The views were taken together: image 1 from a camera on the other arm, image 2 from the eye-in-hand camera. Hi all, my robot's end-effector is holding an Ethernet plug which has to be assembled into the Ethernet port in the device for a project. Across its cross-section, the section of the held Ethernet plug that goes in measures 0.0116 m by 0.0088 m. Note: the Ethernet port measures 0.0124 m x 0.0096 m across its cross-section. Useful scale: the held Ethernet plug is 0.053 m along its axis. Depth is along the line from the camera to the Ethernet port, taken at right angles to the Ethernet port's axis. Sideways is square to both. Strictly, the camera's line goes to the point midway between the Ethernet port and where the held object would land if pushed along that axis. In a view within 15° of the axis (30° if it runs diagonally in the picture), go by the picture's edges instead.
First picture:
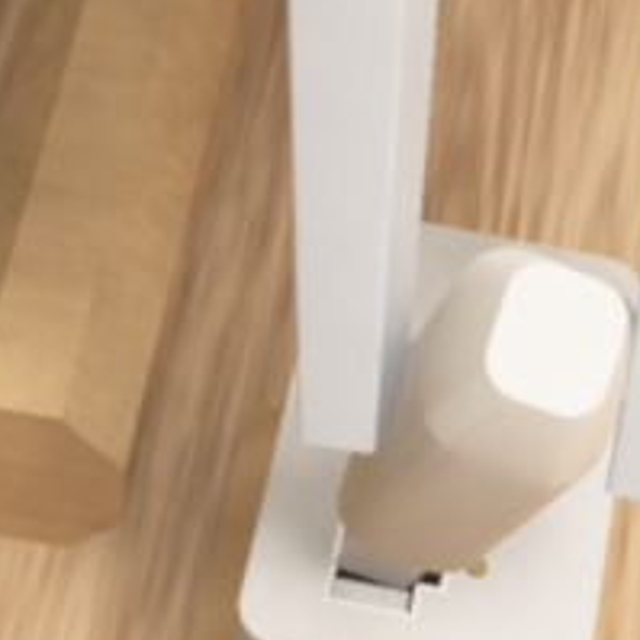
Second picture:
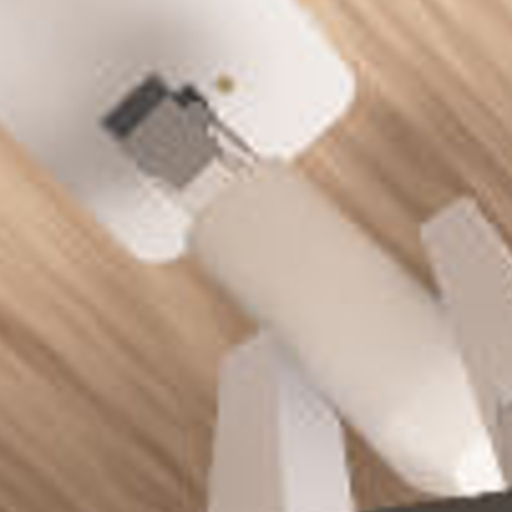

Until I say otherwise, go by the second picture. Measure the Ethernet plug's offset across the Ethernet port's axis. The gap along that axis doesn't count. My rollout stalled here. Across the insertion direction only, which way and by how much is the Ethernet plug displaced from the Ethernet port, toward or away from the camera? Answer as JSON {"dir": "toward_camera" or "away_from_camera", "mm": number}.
{"dir": "toward_camera", "mm": 1}

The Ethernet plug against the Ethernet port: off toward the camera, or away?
toward the camera

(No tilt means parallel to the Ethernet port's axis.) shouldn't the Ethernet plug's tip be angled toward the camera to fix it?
no

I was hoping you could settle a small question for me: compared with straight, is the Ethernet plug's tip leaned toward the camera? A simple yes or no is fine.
Yes

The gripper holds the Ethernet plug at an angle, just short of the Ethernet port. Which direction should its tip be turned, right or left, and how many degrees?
Right, 13.2 degrees

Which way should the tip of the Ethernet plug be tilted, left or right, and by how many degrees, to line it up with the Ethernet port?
Right, 13.2 degrees

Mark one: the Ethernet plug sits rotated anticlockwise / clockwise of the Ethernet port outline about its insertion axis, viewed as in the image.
clockwise

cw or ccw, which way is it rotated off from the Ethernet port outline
cw

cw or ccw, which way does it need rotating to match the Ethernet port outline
ccw
